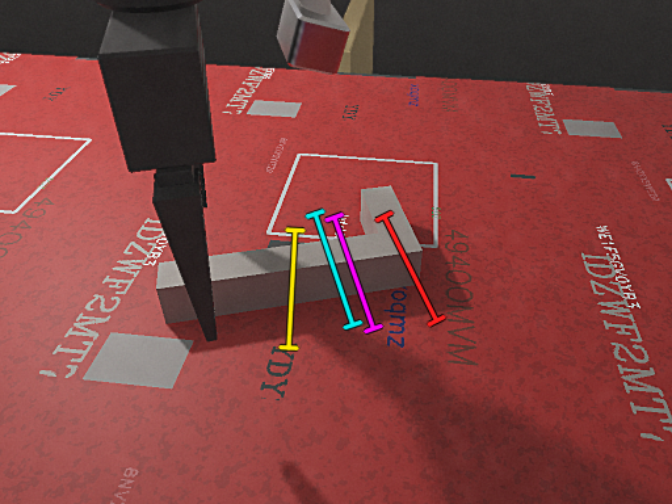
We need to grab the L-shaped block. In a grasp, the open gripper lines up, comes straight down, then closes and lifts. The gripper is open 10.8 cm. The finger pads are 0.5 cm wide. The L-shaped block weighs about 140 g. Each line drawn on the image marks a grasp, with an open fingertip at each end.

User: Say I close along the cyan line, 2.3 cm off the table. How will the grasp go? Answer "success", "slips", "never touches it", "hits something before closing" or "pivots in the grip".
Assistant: success
